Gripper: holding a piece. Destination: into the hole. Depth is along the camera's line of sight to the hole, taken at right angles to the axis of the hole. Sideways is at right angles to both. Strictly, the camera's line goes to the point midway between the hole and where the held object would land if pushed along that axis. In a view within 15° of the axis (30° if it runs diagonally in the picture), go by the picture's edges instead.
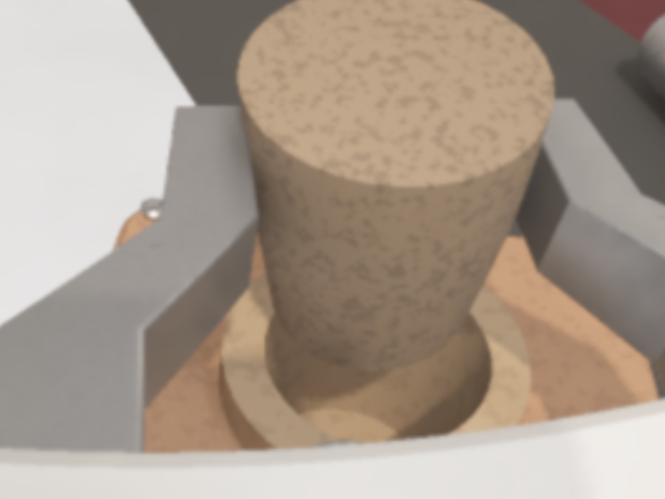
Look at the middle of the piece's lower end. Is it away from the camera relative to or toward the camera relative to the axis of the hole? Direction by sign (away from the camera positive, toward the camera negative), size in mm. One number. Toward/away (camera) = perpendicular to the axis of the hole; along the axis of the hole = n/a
5

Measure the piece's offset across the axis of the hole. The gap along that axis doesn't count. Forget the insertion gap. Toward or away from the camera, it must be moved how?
Toward the camera

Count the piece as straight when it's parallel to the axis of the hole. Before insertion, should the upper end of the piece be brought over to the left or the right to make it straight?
right

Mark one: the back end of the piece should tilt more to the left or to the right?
right

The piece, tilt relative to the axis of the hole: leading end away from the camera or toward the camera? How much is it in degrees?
Away, 8°

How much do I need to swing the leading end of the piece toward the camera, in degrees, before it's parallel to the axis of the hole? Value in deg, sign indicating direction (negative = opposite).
8

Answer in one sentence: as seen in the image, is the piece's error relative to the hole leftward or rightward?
Its error is leftward.

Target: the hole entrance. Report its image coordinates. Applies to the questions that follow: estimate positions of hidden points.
(380, 351)

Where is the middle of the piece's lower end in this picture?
(371, 285)

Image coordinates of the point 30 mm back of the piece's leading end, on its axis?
(390, 133)

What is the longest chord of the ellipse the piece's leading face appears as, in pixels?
200 px

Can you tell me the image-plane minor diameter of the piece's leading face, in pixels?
159 px

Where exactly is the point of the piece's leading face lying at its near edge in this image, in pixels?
(346, 368)

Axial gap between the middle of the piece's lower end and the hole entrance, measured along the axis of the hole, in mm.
8 mm

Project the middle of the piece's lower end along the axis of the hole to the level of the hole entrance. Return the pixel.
(361, 322)

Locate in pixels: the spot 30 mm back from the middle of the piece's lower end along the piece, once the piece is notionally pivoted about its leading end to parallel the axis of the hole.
(411, 115)

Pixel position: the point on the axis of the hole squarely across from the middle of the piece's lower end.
(391, 314)
